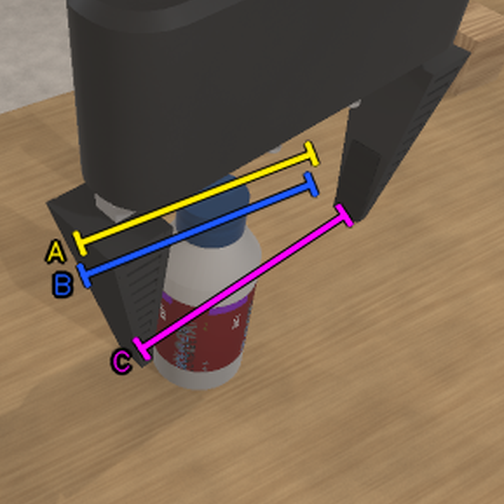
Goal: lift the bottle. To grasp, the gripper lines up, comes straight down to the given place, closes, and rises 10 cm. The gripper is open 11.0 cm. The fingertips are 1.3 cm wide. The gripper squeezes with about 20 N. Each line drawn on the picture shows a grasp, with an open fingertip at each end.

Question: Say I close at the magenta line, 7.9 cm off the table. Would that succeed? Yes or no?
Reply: No
